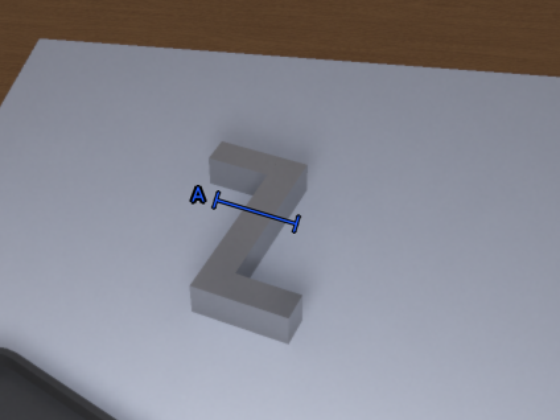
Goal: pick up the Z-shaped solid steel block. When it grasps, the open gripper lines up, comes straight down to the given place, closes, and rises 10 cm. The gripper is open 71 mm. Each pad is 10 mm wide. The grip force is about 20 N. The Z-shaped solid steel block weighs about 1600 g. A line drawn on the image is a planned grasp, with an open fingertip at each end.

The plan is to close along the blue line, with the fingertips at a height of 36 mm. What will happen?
The fingers miss it, and close on air.
